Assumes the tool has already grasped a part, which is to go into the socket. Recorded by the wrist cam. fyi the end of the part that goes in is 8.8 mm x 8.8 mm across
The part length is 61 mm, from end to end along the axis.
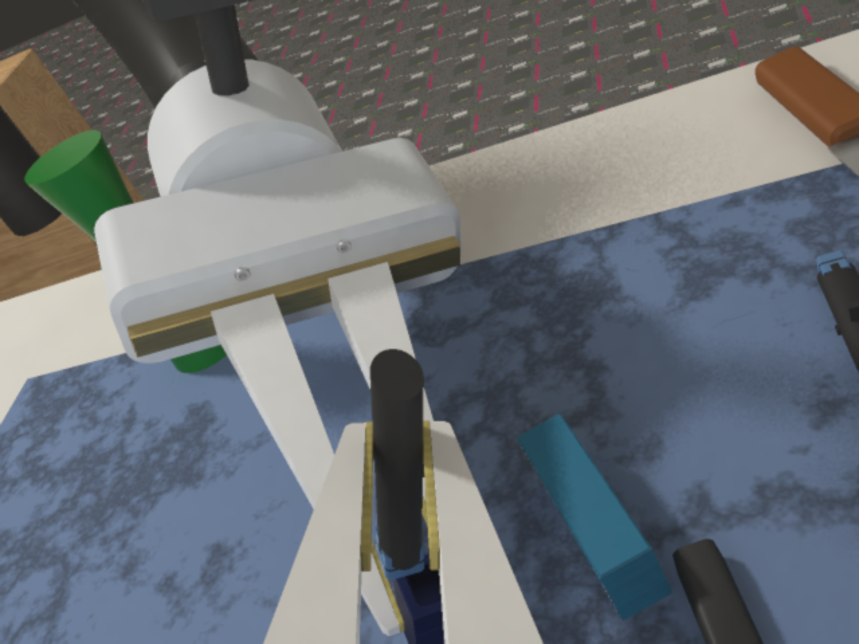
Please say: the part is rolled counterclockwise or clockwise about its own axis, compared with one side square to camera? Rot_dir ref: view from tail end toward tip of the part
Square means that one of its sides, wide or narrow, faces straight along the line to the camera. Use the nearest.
Counterclockwise

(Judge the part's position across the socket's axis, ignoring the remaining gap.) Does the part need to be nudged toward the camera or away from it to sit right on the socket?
Away from it

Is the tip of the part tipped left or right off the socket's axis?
Left

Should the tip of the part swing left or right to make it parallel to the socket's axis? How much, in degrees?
Right, 4°

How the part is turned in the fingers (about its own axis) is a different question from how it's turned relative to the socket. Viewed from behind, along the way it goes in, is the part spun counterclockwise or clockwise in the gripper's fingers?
counterclockwise

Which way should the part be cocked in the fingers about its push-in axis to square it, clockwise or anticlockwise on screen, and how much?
clockwise, 16°

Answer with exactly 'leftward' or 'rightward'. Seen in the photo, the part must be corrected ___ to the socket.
rightward

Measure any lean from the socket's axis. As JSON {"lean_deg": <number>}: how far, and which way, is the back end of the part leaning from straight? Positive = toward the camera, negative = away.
{"lean_deg": 6}

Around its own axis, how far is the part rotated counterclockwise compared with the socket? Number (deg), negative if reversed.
-3

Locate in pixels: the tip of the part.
(400, 559)

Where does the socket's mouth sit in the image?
(432, 580)

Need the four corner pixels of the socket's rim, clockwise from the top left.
(404, 570), (445, 556), (461, 590), (419, 605)

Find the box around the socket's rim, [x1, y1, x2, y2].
[404, 556, 461, 605]

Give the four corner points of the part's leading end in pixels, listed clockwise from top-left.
(376, 548), (412, 538), (424, 570), (387, 581)

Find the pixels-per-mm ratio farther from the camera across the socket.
3.7

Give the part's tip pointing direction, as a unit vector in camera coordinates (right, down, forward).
[0.00, 0.71, 0.71]

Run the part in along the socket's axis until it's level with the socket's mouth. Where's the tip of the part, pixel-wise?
(405, 591)
